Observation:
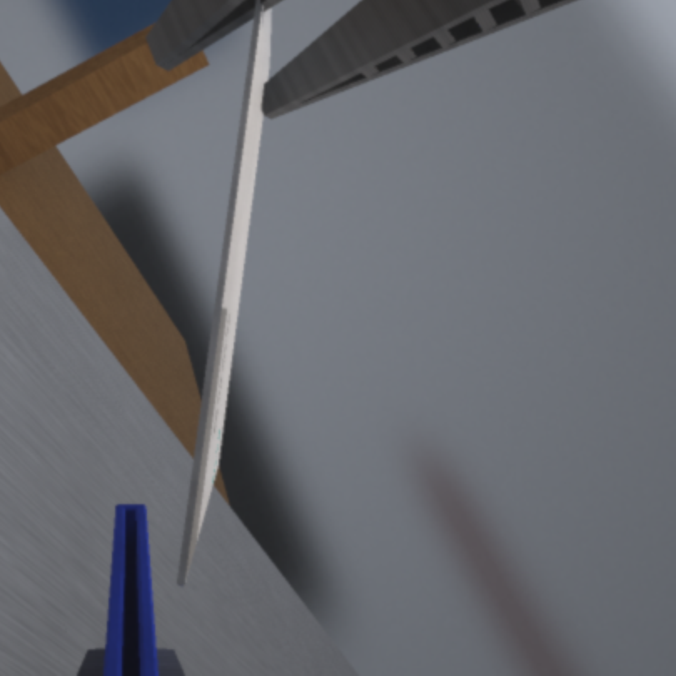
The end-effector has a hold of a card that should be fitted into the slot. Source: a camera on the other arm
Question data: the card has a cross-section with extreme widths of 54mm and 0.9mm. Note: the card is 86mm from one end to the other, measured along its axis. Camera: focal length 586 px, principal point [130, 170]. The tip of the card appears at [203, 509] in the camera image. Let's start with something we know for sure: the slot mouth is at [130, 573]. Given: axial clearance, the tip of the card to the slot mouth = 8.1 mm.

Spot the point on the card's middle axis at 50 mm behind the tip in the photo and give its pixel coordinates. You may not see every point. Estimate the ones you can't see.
[244, 194]
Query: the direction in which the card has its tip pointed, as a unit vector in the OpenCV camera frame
[-0.17, 0.97, -0.20]
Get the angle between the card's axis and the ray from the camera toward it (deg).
73°
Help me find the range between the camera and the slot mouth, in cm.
10.6 cm
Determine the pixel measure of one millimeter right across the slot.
6.7
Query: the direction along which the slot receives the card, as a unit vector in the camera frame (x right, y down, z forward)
[0.00, 0.98, -0.21]
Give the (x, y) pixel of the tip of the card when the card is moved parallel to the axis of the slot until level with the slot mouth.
[204, 568]
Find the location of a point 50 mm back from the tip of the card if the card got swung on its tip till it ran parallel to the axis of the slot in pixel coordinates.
[195, 190]
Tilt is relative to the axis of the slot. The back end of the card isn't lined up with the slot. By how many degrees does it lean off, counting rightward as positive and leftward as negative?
+10°
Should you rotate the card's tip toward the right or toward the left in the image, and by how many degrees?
Toward the right, 10°
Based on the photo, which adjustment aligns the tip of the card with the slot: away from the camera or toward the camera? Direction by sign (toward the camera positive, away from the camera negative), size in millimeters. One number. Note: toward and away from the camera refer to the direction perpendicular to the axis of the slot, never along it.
2.2
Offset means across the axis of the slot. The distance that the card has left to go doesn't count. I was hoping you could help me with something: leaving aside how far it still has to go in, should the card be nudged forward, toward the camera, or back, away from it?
forward
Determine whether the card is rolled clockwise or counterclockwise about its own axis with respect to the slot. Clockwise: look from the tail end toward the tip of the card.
Clockwise
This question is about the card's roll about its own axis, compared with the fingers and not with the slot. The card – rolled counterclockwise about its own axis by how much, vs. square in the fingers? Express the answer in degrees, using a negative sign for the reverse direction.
28
